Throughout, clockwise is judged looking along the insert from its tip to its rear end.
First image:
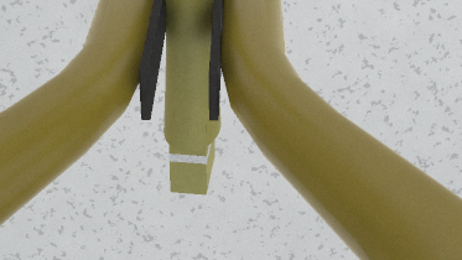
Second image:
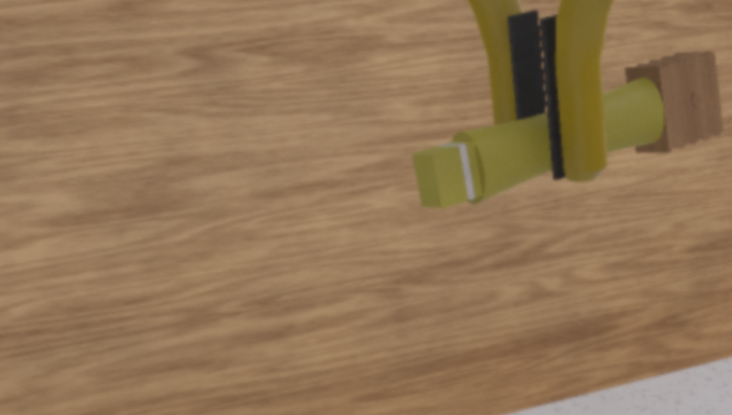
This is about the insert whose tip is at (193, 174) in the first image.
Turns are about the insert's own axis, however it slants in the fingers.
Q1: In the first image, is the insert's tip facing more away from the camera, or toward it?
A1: Away
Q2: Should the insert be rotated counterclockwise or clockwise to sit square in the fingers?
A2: Clockwise
